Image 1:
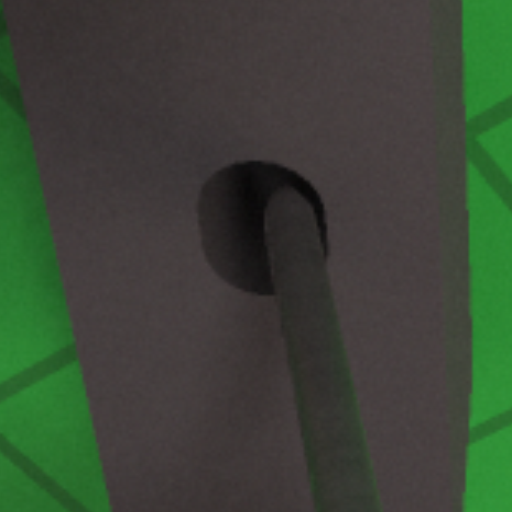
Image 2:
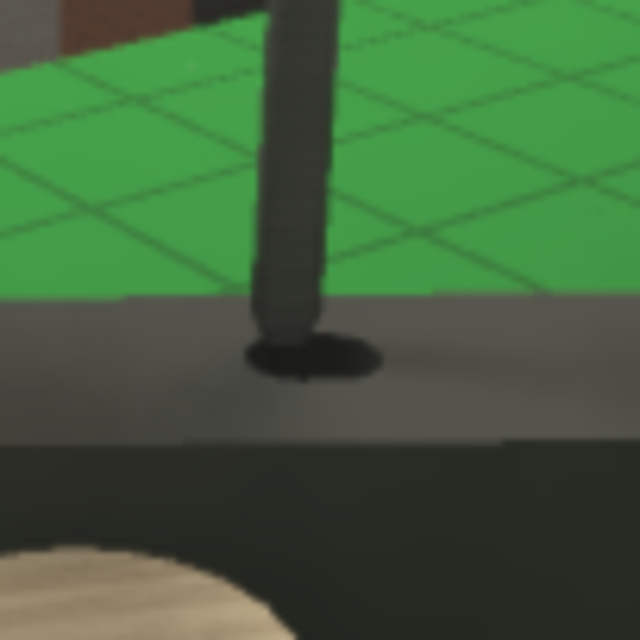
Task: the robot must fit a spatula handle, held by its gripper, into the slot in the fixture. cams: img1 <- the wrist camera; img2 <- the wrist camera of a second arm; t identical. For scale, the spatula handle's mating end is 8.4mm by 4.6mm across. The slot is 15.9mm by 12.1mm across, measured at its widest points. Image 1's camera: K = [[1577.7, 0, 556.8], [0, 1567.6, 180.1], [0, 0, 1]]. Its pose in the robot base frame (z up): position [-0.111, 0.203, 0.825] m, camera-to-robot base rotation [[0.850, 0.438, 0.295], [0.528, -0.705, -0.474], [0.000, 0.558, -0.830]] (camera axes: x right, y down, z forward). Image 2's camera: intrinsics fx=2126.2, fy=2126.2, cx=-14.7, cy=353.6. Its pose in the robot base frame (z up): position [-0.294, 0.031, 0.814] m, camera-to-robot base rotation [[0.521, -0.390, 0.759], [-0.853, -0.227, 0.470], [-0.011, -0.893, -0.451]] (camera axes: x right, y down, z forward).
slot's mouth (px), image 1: x=263, y=230
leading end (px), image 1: x=285, y=207
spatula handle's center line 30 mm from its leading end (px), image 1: x=331, y=429
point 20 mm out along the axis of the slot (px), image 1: x=226, y=367
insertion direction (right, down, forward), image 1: [0.00, -0.56, 0.83]
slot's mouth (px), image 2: x=313, y=356
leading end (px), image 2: x=284, y=343
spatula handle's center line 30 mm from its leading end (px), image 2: x=299, y=83
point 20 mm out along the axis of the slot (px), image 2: x=323, y=196
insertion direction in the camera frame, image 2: [0.01, 0.89, 0.45]
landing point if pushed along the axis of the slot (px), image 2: x=284, y=347
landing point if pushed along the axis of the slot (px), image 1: x=286, y=204
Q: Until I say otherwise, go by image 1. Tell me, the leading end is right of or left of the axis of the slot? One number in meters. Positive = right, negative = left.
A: 0.001
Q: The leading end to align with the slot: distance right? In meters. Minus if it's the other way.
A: -0.001
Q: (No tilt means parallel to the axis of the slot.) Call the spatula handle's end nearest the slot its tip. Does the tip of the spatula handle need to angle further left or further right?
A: Further right
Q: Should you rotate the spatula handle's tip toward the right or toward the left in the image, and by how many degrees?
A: Toward the right, 15°
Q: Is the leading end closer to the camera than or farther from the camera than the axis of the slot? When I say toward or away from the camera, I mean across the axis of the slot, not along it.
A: closer
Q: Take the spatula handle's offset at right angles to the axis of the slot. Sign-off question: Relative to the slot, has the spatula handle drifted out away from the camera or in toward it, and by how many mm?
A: In toward the camera, 4 mm
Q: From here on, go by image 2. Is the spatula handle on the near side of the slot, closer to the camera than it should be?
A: No
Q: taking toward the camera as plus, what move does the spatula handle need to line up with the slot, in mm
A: +2 mm
